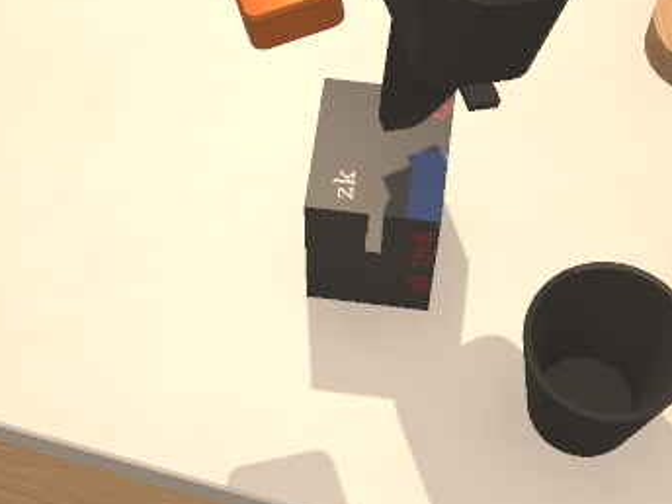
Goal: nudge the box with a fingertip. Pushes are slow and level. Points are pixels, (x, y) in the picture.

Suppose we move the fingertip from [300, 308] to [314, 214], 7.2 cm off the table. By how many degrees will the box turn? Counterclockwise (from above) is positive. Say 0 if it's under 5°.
-20
